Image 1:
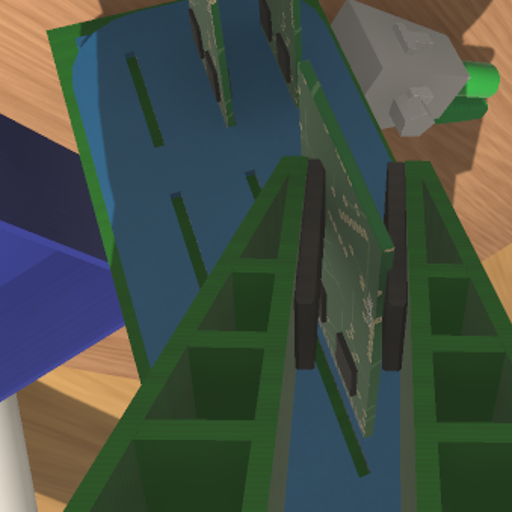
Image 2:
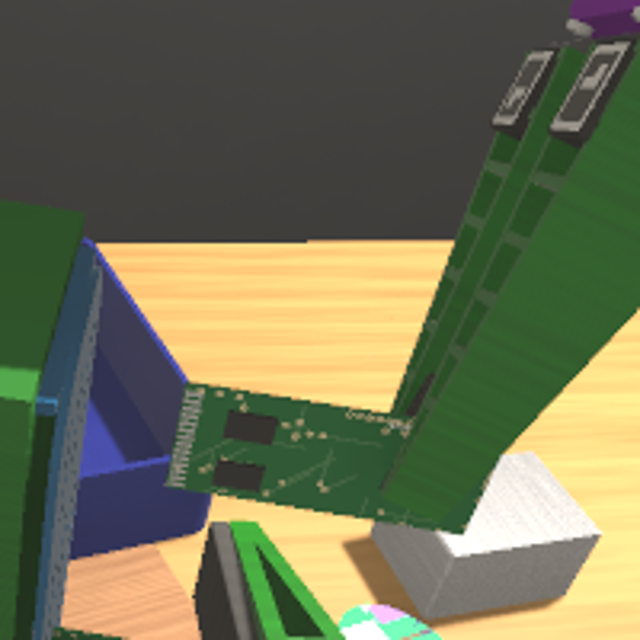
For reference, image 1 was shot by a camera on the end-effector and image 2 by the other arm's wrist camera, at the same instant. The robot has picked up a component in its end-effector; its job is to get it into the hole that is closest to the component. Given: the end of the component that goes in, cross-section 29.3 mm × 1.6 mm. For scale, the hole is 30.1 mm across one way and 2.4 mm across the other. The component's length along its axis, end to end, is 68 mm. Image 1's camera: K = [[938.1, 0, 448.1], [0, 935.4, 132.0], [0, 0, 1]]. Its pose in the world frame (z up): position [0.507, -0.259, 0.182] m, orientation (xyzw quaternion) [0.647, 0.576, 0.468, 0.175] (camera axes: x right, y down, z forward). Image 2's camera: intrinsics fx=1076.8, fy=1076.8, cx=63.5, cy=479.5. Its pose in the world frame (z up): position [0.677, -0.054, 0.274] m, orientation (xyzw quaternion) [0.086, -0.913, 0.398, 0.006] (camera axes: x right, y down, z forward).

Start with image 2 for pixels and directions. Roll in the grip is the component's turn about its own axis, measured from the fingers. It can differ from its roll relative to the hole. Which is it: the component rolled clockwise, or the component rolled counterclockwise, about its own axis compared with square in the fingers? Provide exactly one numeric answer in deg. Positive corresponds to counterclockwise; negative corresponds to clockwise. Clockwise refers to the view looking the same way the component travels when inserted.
23
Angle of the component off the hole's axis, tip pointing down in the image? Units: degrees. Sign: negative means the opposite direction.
0
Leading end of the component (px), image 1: (338, 361)
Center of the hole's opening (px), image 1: (337, 403)
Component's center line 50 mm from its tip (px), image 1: (341, 221)
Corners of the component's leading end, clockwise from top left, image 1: (307, 293), (315, 290), (372, 435), (364, 439)
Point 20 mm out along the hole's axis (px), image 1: (338, 364)
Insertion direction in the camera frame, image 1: [-0.10, 0.58, 0.81]
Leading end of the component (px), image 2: (175, 435)
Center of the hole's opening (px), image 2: (77, 420)
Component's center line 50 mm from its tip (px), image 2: (404, 472)
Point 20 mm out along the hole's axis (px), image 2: (167, 435)
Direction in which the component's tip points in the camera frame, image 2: [-0.98, -0.16, 0.06]
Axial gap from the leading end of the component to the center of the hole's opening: 21.8 mm
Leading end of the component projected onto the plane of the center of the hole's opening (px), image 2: (77, 420)
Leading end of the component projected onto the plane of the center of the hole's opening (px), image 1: (338, 403)
